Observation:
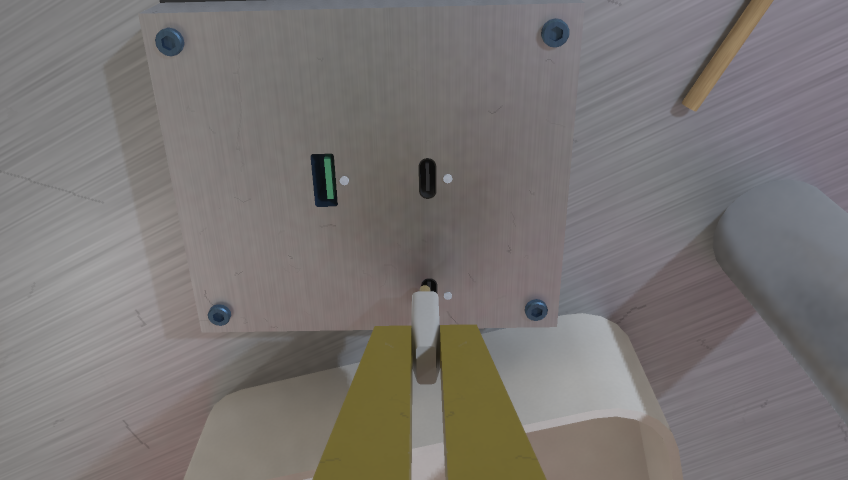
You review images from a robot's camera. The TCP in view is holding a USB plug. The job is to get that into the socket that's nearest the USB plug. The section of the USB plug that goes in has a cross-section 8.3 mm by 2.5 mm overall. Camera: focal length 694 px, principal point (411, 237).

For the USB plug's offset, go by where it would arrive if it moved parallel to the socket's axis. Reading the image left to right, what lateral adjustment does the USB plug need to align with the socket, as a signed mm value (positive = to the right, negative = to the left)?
+1.1 mm
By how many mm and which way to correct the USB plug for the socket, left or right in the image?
1.1 mm right
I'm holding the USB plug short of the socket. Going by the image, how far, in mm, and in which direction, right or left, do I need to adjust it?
1.1 mm, right
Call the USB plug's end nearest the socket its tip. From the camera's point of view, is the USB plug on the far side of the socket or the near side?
The near side
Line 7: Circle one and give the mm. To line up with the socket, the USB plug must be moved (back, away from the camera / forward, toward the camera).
Back, away from the camera, 0.9 mm
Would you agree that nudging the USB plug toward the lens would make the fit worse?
Yes
